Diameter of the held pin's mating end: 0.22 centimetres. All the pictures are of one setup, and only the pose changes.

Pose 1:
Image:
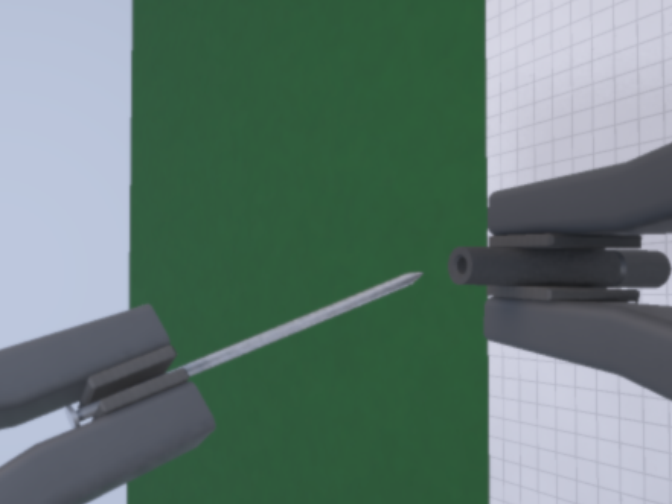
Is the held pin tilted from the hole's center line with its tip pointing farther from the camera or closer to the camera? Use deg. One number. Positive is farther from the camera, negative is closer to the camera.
11
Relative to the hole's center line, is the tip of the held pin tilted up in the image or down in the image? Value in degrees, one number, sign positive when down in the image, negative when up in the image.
-21
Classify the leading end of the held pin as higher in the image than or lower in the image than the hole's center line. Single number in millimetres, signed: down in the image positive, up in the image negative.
1.6
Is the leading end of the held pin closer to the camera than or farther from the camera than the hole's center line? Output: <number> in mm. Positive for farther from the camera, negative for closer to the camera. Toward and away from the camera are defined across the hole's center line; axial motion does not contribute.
4.5
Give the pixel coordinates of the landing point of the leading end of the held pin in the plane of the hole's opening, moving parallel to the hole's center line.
(445, 273)

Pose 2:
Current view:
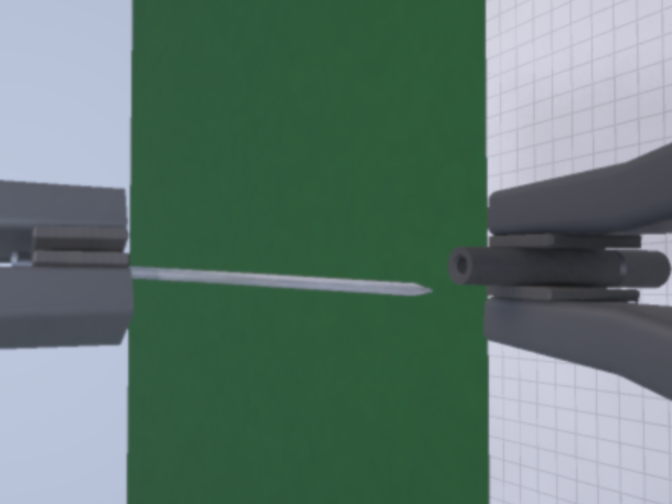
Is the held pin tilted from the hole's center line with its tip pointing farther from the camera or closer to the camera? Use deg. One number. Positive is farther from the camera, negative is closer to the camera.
-1
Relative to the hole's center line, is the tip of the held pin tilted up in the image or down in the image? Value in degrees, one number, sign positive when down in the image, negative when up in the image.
2
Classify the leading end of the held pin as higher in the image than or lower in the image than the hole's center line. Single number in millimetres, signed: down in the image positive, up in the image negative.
4.8
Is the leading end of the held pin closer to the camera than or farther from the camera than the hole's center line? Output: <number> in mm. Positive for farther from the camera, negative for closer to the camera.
-7.1
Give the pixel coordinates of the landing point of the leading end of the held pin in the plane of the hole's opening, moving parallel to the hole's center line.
(483, 291)

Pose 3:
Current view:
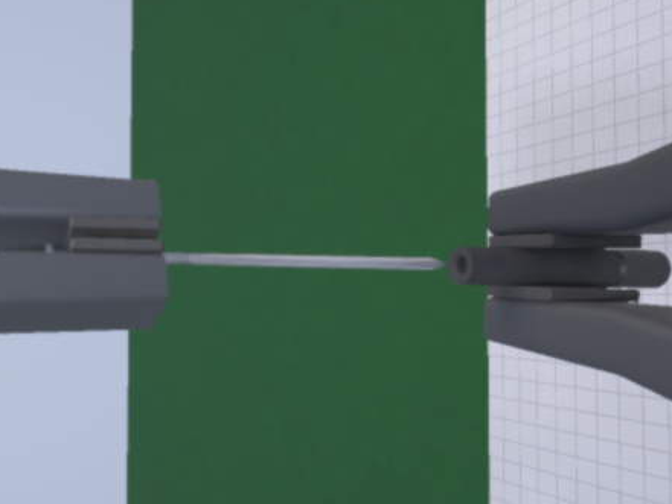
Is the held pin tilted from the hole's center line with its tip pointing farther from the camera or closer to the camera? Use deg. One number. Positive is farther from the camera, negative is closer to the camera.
0
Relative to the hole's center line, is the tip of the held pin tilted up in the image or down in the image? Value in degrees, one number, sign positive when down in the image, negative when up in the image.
0
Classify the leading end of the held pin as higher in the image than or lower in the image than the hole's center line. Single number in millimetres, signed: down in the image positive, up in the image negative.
-0.2
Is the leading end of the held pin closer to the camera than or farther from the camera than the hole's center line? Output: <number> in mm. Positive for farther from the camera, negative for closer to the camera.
-0.3
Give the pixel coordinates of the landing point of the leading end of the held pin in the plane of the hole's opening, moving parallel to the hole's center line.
(460, 264)

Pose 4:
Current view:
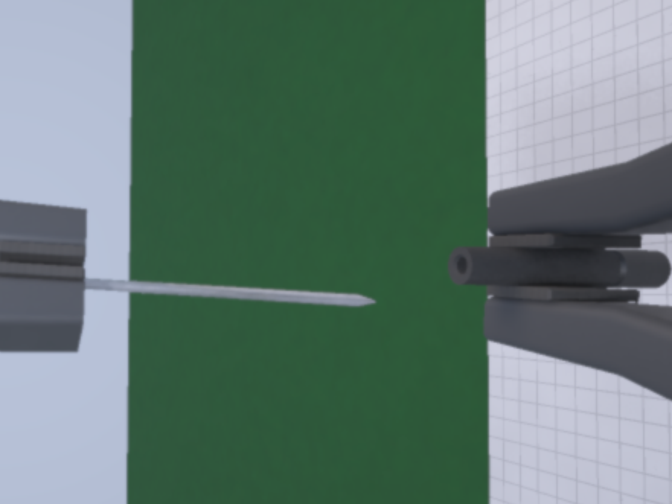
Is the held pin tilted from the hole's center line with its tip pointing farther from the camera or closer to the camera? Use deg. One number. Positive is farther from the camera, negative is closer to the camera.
-3
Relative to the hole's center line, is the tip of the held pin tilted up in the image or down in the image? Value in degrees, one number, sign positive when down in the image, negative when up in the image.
2
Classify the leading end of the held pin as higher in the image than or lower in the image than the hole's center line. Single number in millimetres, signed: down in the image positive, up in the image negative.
7.2
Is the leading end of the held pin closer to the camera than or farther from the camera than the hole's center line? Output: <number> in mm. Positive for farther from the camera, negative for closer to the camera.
0.6
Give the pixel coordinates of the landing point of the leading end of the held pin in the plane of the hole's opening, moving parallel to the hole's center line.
(457, 303)

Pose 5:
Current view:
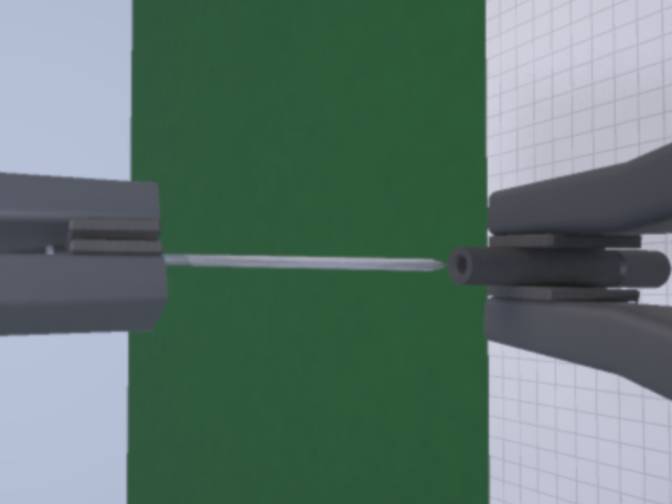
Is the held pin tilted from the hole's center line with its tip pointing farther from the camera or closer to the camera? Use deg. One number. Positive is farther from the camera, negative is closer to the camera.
0
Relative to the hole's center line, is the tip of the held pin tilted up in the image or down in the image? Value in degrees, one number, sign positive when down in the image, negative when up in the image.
0
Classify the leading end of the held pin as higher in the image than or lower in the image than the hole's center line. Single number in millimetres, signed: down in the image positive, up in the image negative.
0.0
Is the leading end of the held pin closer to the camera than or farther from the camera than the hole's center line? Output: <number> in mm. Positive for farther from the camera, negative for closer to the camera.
0.0
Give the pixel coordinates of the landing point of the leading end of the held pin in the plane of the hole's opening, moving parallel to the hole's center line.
(459, 265)
